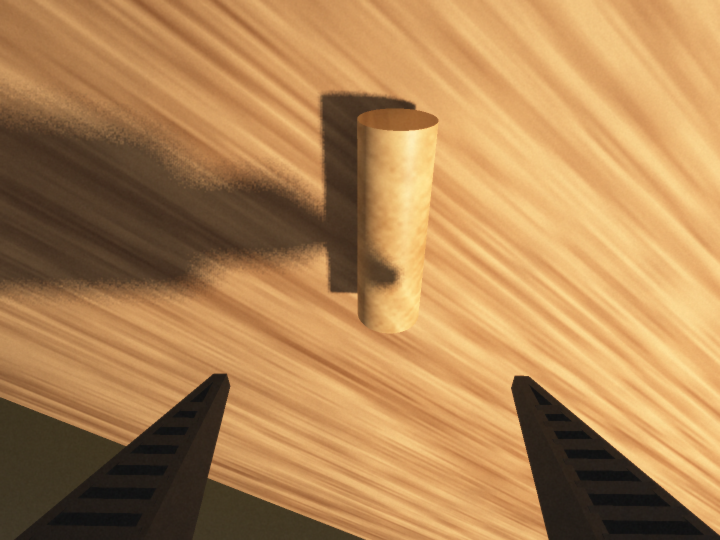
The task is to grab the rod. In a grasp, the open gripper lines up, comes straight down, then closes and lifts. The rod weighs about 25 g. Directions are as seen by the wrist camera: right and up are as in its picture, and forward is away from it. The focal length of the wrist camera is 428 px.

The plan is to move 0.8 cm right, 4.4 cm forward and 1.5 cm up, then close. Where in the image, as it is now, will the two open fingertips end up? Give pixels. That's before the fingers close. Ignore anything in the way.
[284, 312] and [493, 313]

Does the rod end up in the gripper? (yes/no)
no
